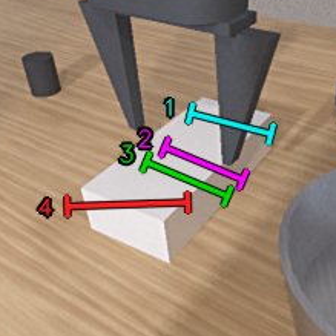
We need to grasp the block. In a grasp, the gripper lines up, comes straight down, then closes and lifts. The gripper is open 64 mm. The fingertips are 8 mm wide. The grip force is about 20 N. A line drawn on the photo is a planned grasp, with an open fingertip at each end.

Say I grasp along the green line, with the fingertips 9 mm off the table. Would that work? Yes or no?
Yes
